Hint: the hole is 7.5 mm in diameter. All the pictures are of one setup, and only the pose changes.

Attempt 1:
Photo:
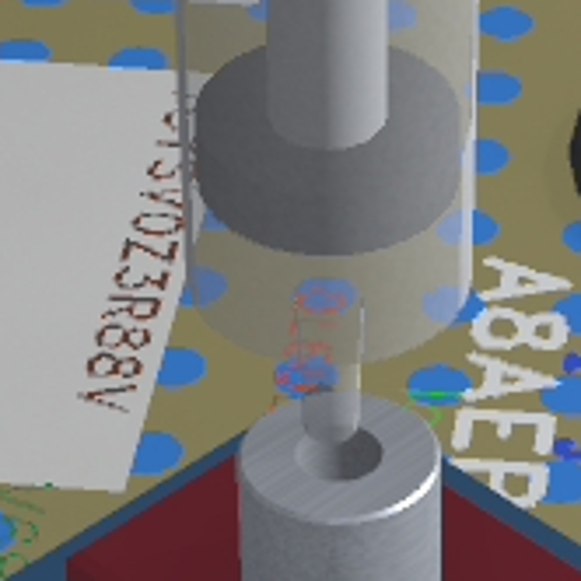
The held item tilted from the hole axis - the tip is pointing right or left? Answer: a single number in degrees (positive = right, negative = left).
-1
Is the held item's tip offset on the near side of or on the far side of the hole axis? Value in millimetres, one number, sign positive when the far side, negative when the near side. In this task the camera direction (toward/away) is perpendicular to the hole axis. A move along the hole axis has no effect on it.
3
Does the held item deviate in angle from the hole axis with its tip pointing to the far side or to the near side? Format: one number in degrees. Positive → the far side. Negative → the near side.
2
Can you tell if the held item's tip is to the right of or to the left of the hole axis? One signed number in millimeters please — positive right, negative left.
-1
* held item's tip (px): (330, 425)
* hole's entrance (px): (339, 453)
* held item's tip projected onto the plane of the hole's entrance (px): (330, 427)

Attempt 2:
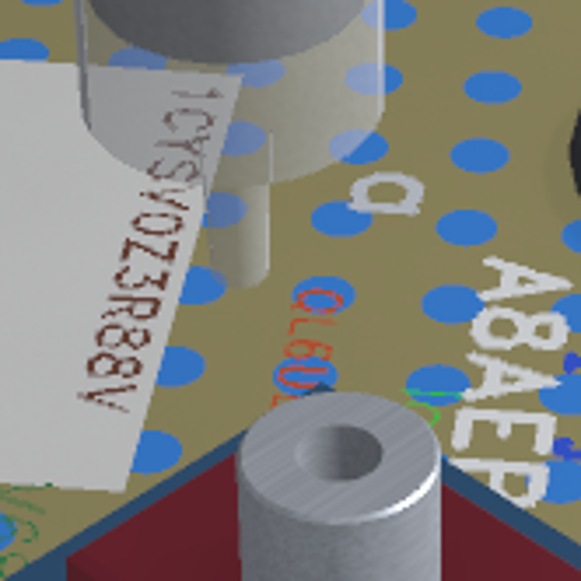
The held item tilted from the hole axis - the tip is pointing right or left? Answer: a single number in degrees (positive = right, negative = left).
0
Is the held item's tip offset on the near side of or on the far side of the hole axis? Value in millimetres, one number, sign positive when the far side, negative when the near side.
0
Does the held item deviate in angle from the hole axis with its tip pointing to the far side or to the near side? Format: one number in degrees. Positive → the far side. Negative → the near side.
1
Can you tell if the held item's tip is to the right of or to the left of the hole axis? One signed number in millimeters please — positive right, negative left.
-8
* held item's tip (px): (240, 271)
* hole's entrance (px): (339, 453)
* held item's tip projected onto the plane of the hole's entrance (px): (248, 458)

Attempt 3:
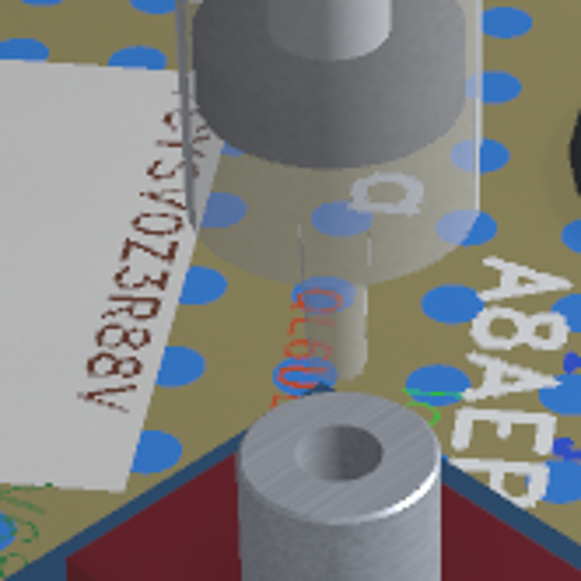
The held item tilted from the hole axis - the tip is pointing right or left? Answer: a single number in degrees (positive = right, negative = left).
0
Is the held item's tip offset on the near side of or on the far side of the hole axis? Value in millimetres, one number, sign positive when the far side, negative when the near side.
0
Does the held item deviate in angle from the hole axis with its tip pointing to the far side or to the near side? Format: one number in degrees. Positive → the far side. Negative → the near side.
0
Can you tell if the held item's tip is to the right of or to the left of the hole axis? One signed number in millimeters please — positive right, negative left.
0
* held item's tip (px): (337, 364)
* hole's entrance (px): (339, 453)
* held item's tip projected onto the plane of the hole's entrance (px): (339, 453)

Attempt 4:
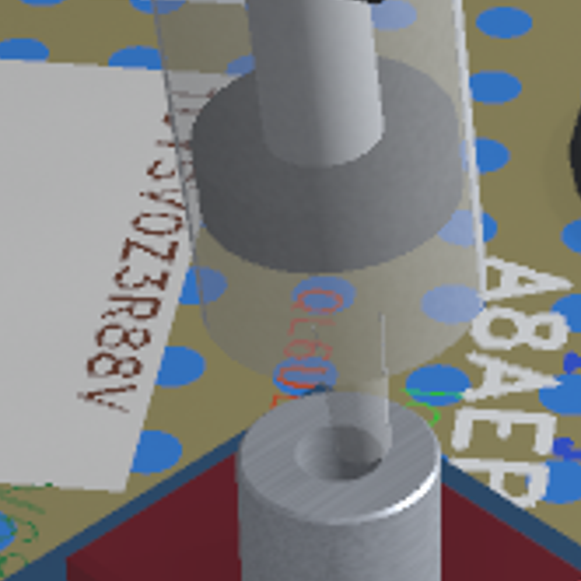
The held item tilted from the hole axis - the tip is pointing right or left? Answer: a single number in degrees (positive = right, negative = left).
5
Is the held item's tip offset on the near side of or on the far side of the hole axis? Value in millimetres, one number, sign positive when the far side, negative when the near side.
1
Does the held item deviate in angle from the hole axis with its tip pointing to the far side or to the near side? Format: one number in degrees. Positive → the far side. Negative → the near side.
2
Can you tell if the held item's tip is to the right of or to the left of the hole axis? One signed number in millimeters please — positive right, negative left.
2
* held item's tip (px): (363, 445)
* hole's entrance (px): (339, 453)
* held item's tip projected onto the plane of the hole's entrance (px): (363, 448)

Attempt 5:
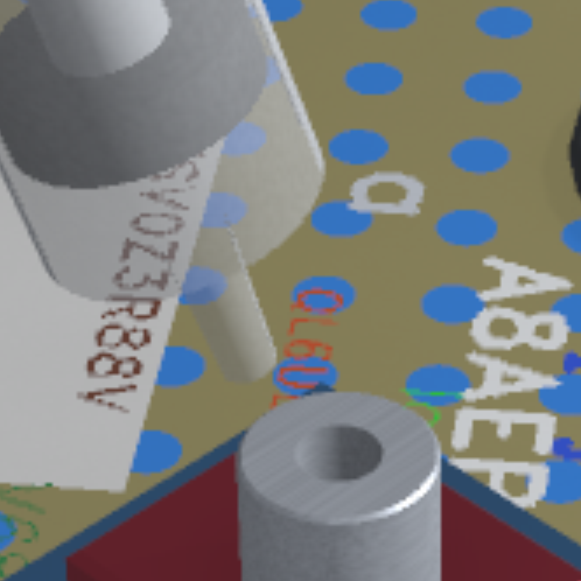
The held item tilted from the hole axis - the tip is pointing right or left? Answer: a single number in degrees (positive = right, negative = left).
17
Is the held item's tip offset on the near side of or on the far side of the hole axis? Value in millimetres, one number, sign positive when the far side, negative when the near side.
-3
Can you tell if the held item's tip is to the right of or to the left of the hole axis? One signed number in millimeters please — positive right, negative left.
-7
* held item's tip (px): (250, 364)
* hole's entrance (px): (339, 453)
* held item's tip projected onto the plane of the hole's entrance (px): (255, 477)

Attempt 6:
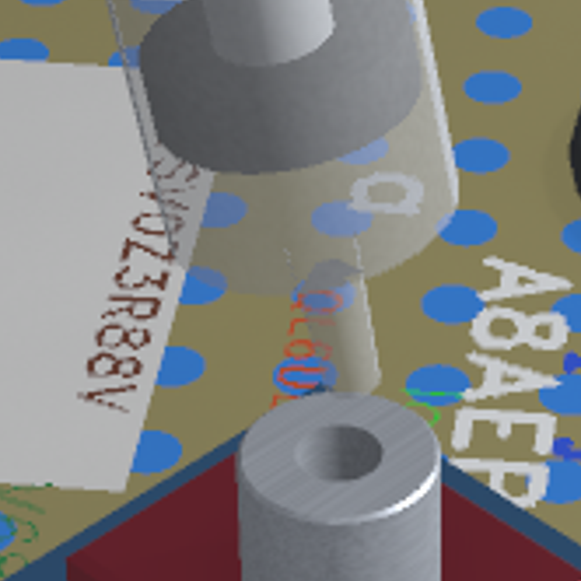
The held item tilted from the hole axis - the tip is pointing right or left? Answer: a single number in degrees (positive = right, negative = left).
10
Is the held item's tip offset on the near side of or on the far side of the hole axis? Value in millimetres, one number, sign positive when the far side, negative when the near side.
-3
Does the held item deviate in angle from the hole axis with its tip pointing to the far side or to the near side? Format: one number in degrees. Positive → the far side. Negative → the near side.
-4
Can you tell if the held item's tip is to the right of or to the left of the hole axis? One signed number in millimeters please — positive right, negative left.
1
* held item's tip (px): (352, 382)
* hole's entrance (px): (339, 453)
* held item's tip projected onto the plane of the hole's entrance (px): (354, 477)

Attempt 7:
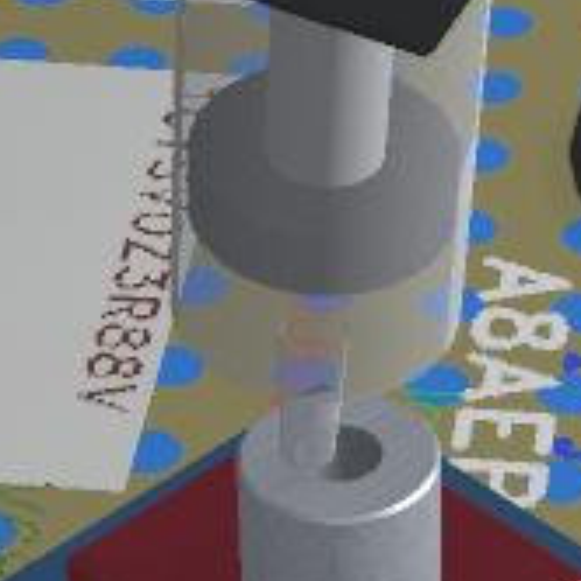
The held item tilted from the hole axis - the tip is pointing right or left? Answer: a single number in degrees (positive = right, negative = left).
-4
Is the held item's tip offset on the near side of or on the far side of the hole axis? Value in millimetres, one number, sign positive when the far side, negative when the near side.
-1
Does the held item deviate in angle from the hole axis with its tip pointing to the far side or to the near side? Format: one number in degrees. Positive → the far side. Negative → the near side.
5
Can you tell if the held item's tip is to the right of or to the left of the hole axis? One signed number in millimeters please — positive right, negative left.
-3
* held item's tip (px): (307, 450)
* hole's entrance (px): (339, 453)
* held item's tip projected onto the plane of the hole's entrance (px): (307, 462)
